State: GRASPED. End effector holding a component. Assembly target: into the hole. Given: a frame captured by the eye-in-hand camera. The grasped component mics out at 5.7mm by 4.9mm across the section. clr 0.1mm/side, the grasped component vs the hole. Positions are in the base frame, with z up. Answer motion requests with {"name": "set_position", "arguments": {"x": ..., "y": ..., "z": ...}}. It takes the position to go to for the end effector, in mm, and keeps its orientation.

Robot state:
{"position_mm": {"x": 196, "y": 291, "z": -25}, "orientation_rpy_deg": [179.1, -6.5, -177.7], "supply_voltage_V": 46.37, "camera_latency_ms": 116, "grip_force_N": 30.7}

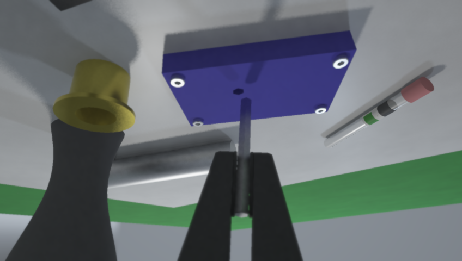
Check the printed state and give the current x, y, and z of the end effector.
{"x": 196, "y": 291, "z": -25}

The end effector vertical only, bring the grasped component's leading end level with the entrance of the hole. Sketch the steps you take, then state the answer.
Now at {"x": 196, "y": 291, "z": -25}
Move by {"x": 0, "y": 0, "z": -6}
x: 196 + 0 = 196
y: 291 + 0 = 291
z: -25 - 6 = -31
So: {"name": "set_position", "arguments": {"x": 196, "y": 291, "z": -31}}
